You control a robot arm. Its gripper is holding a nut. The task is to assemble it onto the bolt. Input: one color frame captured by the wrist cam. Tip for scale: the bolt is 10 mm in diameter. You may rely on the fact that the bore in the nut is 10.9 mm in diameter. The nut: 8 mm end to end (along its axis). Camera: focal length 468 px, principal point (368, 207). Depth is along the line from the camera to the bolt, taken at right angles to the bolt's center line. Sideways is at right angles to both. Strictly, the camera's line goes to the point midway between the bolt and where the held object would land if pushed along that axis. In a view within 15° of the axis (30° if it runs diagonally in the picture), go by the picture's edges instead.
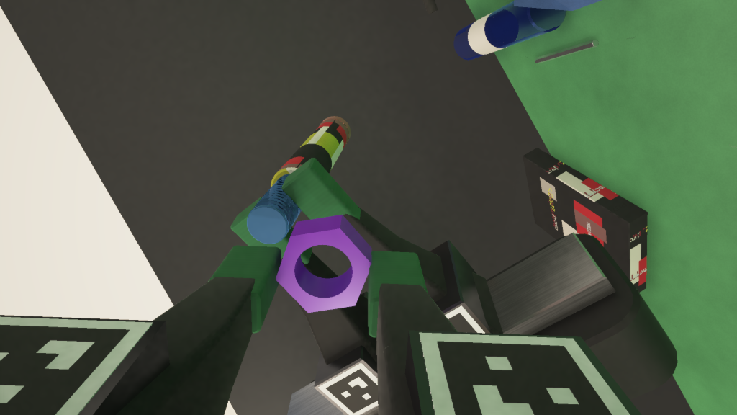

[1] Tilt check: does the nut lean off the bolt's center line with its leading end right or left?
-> Left
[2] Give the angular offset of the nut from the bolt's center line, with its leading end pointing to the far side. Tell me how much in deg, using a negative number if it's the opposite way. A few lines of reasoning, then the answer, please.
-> If it were straight, the nut would be seen about 30° from end-on
It's seen about 23° from end-on
Its back end leans 30 - 23 = 7° to the near side, so its leading end points to the far side
So: 7
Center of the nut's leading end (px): (327, 254)
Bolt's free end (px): (266, 225)
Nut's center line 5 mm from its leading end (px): (325, 264)
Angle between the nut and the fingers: 0°
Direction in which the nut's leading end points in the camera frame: [0.00, -0.30, 0.96]
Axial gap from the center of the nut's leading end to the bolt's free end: 10.0 mm
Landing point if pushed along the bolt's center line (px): (335, 233)
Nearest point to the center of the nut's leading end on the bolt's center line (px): (252, 245)
